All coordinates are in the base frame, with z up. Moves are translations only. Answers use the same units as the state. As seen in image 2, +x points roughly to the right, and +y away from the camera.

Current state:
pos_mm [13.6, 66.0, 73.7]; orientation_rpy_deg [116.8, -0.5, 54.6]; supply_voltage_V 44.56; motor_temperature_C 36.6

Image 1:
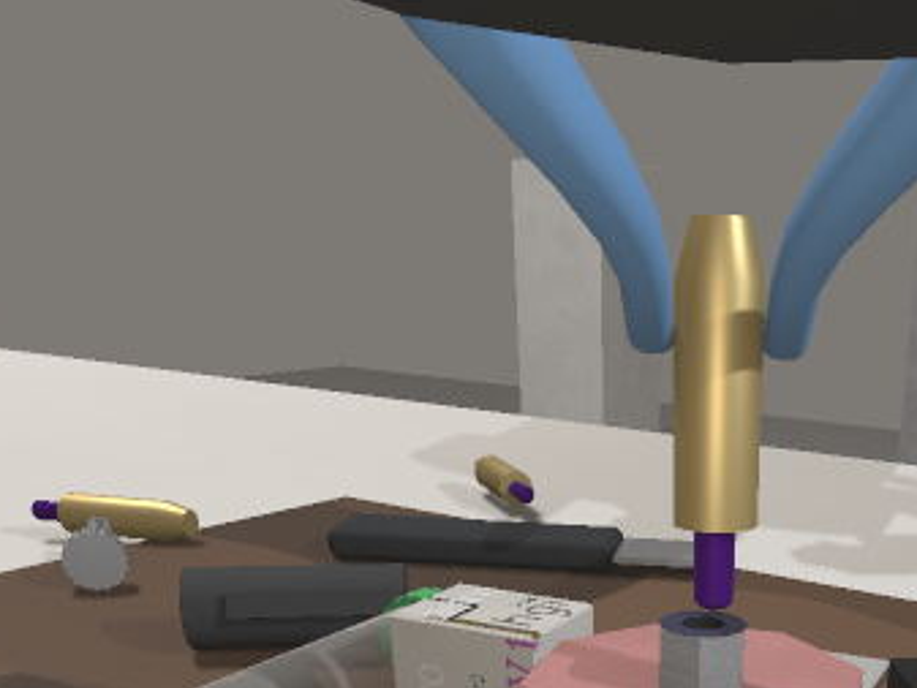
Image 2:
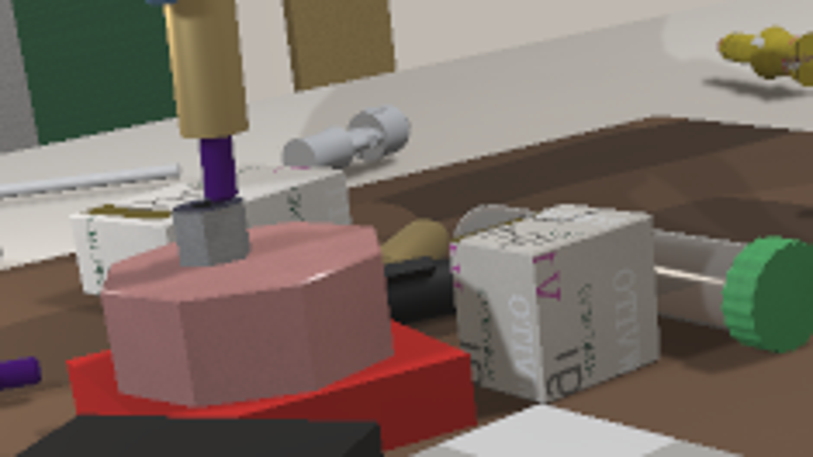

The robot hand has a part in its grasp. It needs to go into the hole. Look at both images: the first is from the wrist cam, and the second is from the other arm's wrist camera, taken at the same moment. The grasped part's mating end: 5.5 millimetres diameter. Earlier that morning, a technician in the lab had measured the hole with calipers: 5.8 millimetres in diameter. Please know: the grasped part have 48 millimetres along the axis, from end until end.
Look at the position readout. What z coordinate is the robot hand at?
73.7 mm
